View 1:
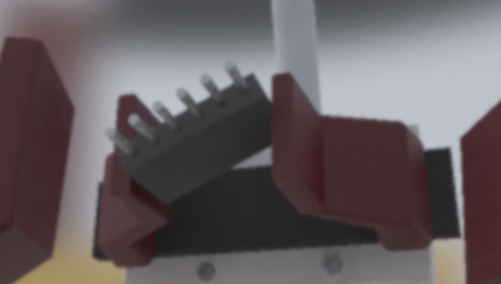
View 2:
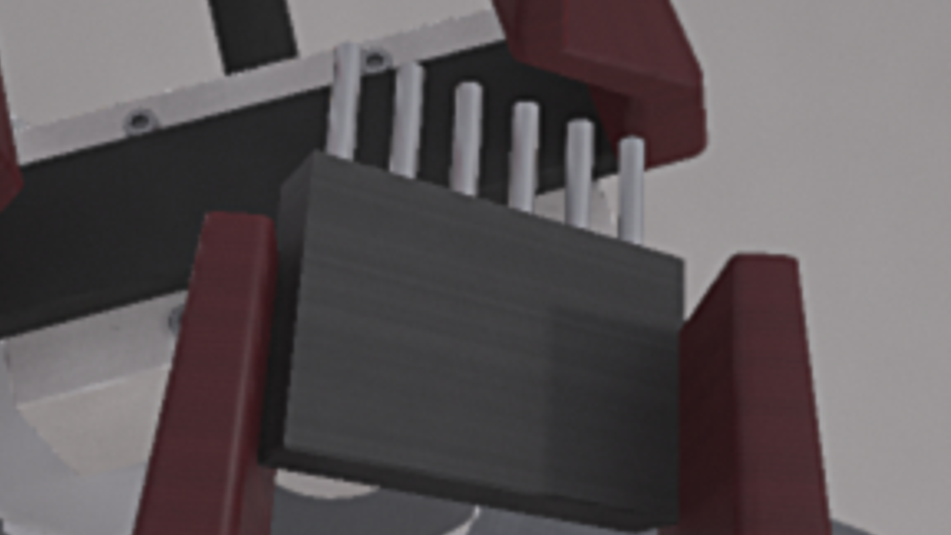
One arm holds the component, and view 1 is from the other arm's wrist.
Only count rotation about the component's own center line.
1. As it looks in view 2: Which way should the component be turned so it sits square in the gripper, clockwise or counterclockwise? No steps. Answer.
counterclockwise

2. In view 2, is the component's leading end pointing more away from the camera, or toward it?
away
